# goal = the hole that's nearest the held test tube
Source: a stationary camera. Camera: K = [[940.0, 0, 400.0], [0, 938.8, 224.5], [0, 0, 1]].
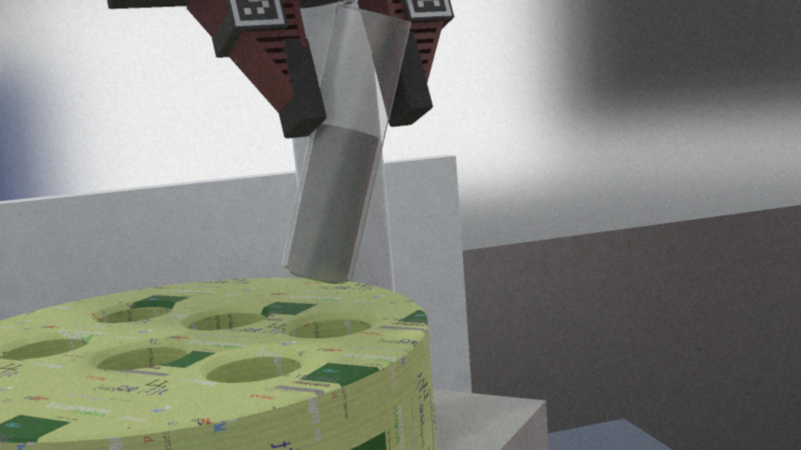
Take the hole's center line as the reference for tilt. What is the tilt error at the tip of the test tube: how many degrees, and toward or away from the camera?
3° away from the camera

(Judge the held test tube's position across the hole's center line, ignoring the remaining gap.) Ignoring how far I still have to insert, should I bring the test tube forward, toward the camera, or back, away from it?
I should bring it forward.

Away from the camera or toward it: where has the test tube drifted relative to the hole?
Away from it

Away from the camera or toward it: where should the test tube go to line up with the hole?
Toward it

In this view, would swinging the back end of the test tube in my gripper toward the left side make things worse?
No

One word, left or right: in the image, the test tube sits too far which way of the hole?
left

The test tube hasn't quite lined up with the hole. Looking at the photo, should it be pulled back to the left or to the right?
It should be pulled back to the right.
